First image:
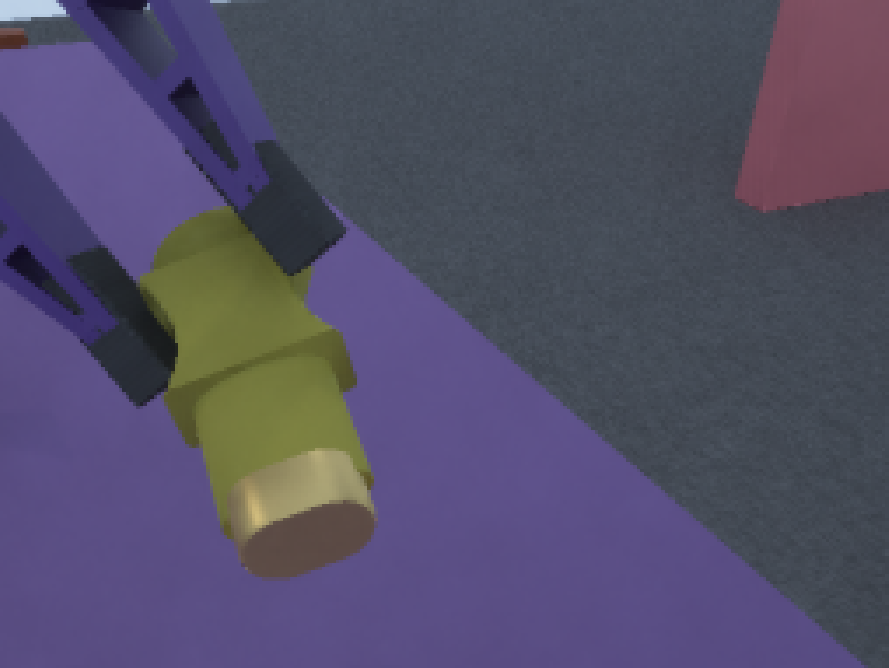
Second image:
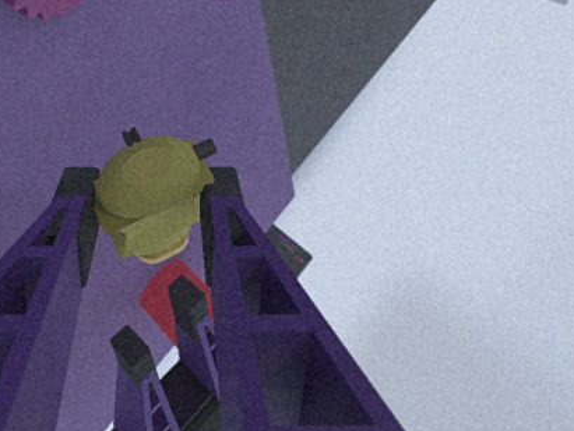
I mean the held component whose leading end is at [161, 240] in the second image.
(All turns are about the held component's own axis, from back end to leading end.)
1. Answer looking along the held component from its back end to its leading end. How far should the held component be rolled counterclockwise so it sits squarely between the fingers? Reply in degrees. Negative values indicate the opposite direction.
-25.7
